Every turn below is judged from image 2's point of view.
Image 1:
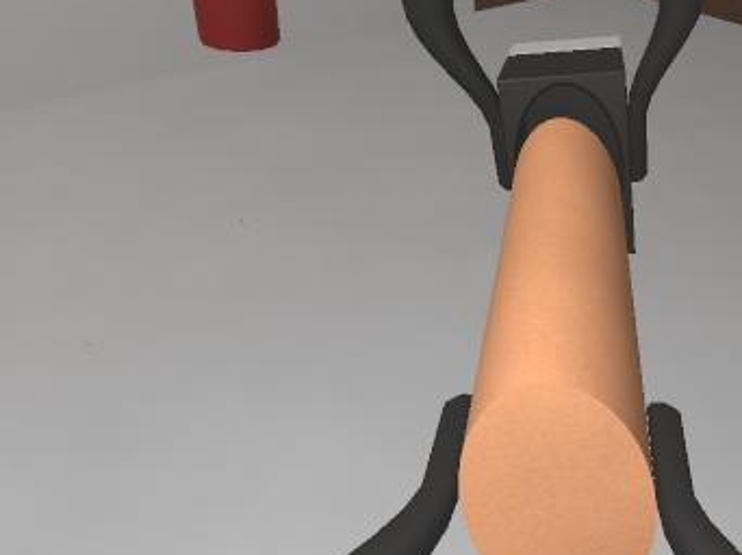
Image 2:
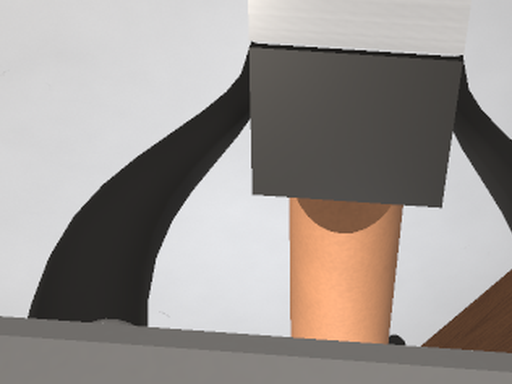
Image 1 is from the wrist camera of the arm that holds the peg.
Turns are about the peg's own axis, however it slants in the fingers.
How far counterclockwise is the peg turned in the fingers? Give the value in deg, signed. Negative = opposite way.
-9

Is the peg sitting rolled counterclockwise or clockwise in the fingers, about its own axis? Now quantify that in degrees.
clockwise, 9 degrees
